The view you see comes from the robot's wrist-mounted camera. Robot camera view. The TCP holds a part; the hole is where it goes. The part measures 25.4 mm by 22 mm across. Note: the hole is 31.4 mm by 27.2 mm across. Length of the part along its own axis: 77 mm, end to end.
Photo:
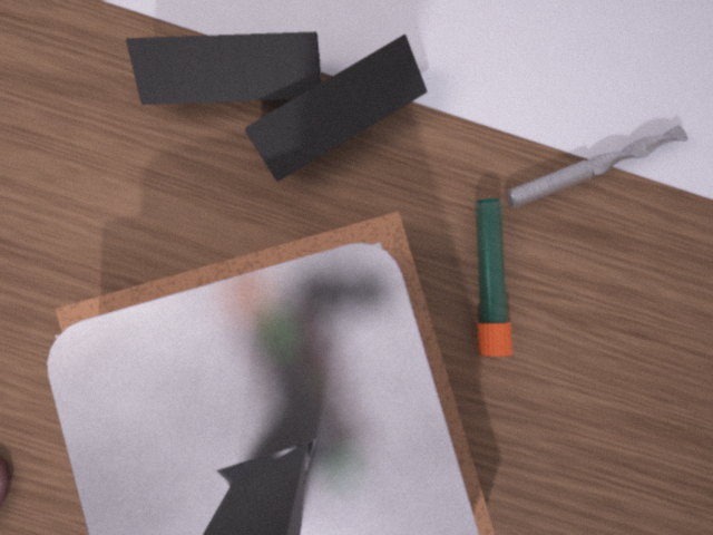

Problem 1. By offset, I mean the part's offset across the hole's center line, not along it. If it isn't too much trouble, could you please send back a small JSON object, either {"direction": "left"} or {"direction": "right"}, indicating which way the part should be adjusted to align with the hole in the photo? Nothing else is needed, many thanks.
{"direction": "left"}
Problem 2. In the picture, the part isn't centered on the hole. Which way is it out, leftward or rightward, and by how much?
Rightward, 2.1 mm
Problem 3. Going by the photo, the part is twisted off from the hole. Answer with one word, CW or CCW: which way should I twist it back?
CW
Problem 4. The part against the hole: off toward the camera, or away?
toward the camera
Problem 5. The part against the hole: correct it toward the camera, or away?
away
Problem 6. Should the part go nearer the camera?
No
